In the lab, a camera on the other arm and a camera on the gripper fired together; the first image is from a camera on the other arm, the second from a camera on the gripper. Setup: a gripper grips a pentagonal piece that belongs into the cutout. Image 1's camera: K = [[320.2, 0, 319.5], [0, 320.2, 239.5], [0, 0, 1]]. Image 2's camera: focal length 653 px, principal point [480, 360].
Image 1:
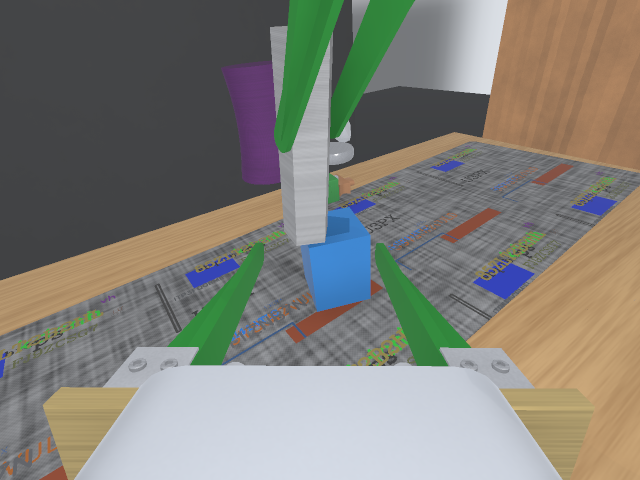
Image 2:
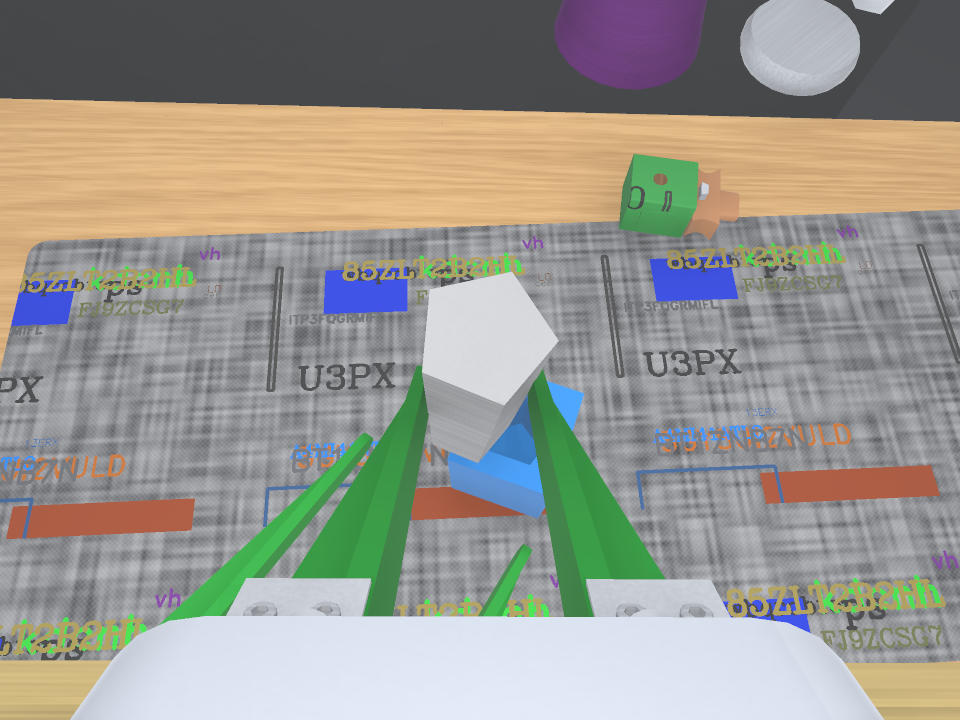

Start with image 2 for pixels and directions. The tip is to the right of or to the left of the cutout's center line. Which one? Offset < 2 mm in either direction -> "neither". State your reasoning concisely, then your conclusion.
Tip at [468, 423], cutout at [517, 425]
Gap along the axis ≈ 2.1 mm
Pushed straight in, it lands at [468, 424]
Its miss has a component of 49.0 px to the left
Scale that way ≈ 2.6 px/mm
Offset = 49.0 / 2.6 = 18.8 mm
Final answer: Left
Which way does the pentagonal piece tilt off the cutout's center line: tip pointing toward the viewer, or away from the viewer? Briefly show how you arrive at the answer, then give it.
Tip at [468, 423]
50 mm back along its center line: [473, 396]
If it were straight, that would be at [467, 378]
The difference has a component of 17.2 px toward the viewer
At about 3.05 px/mm, that's 17.2 / 3.05 = 5.6 mm
Its tail end leans asin(5.6 / 50) = 6° that way, so its tip points away from the viewer
Final answer: Away
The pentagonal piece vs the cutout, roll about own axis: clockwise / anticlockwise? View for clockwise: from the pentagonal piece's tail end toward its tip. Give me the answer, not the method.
Clockwise
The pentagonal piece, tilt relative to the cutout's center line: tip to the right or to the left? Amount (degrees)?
3° left
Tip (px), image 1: [307, 232]
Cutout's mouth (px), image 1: [330, 225]
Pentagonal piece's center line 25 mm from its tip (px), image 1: [306, 200]
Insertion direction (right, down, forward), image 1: [0.09, 0.83, 0.54]
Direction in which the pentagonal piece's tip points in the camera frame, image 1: [-0.01, 0.79, 0.61]
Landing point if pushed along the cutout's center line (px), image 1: [307, 235]
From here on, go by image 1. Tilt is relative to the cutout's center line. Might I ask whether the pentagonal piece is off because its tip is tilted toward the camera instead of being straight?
No
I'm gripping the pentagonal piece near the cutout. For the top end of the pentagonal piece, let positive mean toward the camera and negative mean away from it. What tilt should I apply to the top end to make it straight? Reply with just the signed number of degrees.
-5
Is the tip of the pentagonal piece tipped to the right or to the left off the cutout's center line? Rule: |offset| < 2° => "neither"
Left
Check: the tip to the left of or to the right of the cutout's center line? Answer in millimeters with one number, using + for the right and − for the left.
-16.5
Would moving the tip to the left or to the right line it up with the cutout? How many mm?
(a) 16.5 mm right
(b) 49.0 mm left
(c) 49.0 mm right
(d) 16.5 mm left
a
